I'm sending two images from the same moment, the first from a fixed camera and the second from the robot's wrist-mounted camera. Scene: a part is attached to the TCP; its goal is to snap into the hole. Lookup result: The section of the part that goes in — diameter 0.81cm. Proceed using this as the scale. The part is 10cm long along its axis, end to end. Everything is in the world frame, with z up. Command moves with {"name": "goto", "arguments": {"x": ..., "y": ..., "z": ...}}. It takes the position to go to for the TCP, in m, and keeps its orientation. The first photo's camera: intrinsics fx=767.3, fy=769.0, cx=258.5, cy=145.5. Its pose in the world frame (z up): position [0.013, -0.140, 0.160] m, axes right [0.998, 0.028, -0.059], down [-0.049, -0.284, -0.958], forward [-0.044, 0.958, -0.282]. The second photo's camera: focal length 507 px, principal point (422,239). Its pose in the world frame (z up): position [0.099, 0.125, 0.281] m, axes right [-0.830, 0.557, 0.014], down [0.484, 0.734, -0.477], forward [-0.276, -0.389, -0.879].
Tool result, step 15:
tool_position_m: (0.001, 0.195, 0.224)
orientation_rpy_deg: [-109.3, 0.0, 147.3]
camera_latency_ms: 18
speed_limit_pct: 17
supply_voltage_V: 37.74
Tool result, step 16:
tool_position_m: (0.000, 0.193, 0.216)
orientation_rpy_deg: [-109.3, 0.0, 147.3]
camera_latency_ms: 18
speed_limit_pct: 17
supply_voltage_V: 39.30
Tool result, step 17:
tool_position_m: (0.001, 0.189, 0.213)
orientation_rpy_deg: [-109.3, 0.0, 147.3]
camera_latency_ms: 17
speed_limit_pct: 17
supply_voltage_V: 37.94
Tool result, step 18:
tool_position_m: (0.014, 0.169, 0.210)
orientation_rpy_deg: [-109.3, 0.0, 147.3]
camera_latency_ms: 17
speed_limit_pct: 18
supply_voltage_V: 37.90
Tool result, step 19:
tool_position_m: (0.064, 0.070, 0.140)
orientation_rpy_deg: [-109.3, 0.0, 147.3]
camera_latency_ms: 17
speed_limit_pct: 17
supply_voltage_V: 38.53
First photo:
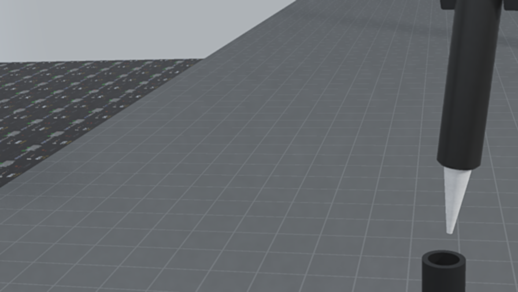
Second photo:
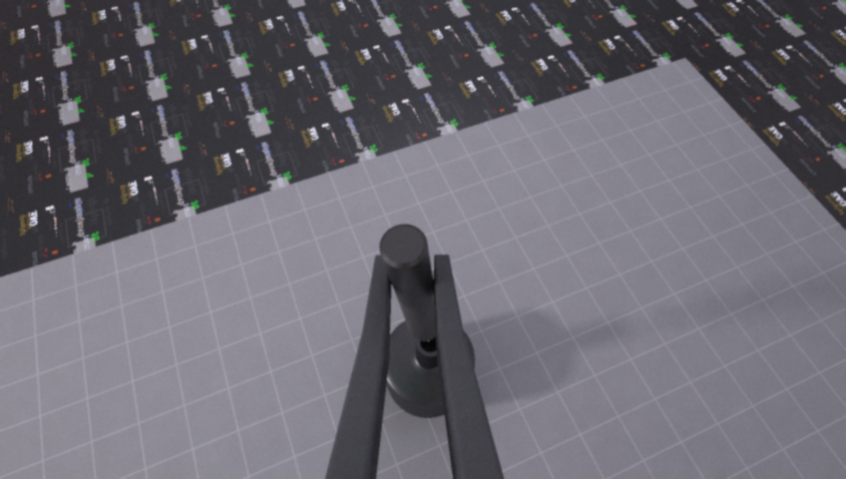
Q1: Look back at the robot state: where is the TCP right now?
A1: (0.064, 0.070, 0.140)
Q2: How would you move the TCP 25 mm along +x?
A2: {"name": "goto", "arguments": {"x": 0.089, "y": 0.070, "z": 0.140}}
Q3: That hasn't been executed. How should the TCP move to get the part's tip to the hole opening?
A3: {"name": "goto", "arguments": {"x": 0.062, "y": 0.070, "z": 0.132}}
